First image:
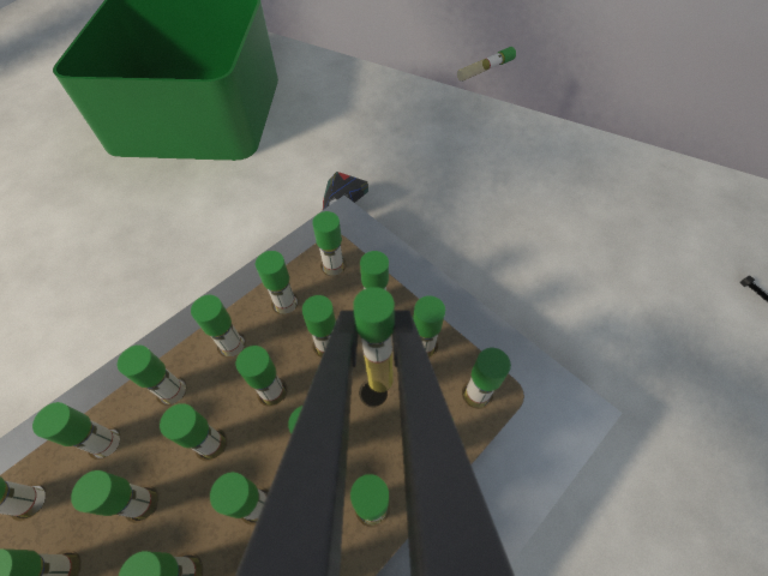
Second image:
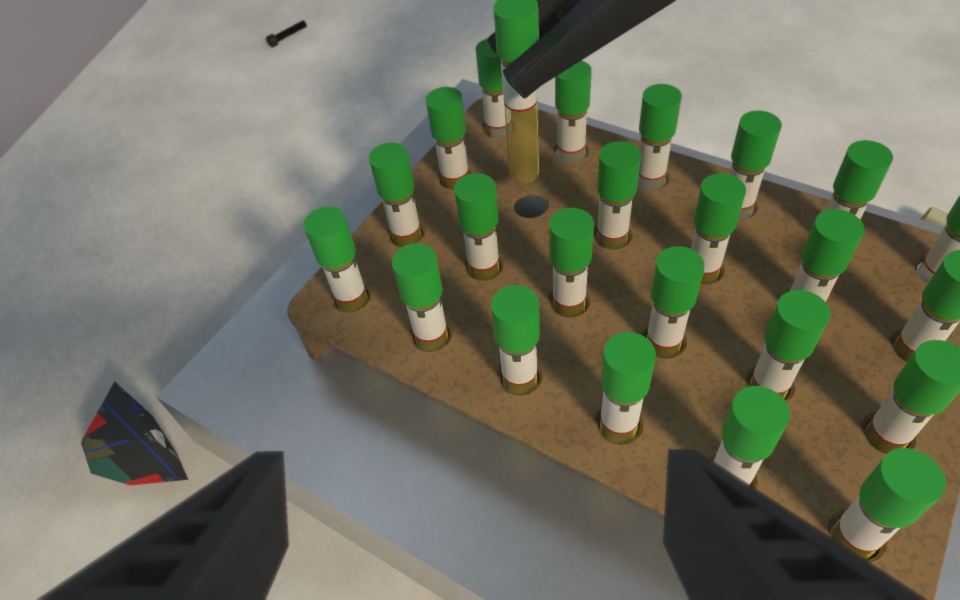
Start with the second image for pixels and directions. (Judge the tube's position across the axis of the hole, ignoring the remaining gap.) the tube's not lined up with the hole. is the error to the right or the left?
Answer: to the left

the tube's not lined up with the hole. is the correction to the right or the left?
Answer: to the right

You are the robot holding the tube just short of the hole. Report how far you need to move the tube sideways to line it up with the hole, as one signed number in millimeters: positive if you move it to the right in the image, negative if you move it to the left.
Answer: +1.7 mm

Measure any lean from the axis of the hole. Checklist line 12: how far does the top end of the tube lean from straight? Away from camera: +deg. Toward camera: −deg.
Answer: -2°

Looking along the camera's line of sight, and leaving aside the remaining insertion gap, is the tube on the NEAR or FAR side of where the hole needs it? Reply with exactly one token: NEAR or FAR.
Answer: FAR
